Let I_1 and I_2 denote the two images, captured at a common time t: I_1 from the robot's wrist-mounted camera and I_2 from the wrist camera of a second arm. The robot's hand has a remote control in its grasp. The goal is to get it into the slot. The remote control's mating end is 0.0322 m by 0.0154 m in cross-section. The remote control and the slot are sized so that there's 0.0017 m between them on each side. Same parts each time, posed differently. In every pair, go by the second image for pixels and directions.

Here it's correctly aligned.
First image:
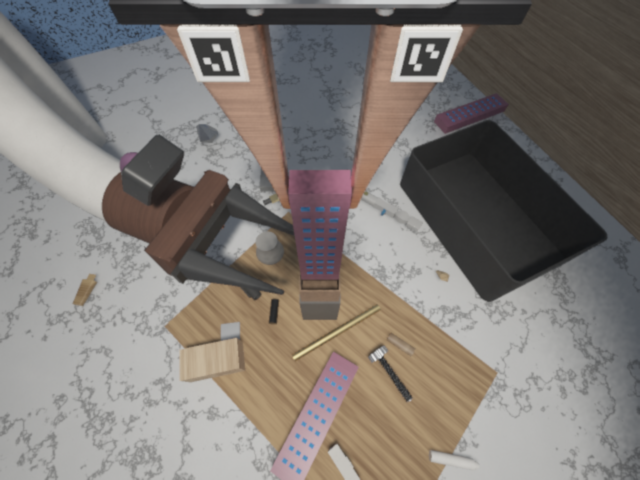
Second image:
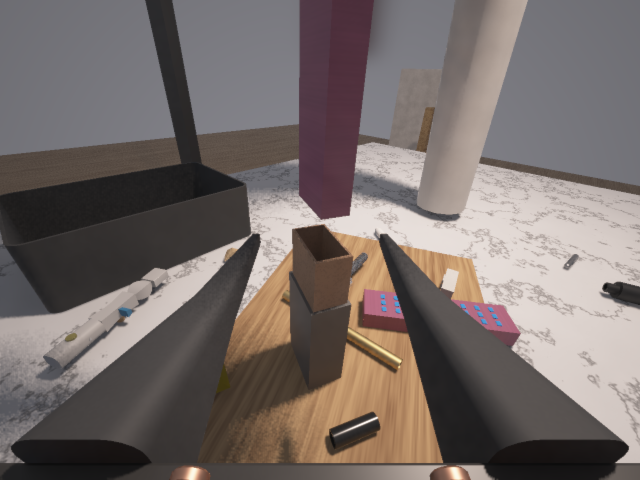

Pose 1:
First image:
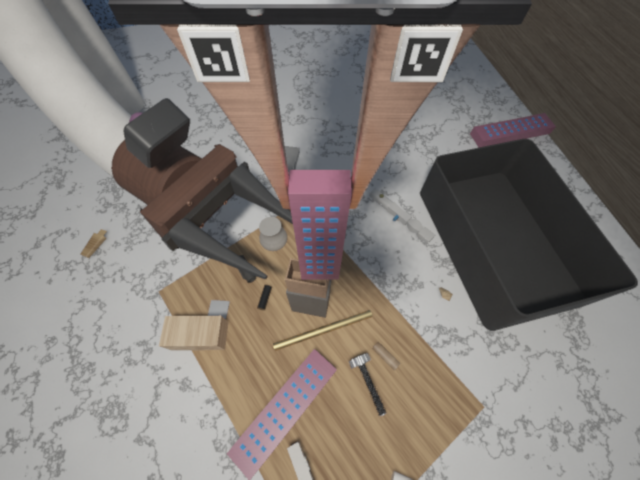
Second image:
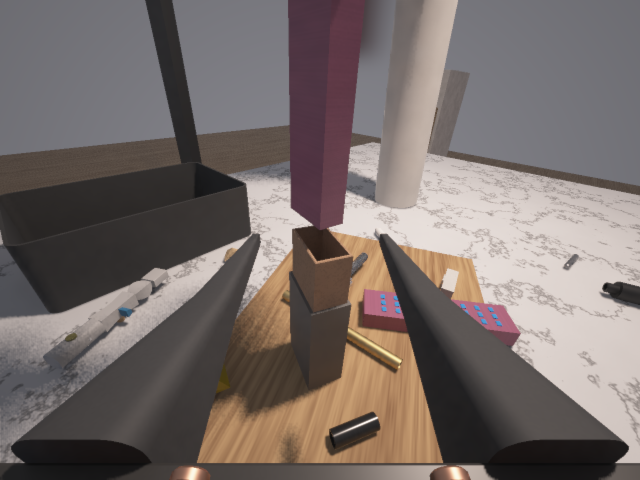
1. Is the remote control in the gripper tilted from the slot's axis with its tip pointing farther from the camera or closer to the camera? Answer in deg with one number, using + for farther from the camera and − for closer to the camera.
0
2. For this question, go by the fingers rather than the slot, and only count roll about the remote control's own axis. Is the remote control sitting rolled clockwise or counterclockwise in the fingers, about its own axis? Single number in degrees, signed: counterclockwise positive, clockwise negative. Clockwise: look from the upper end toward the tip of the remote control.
0
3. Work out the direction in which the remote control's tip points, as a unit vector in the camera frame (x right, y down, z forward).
[-0.04, 0.86, 0.51]
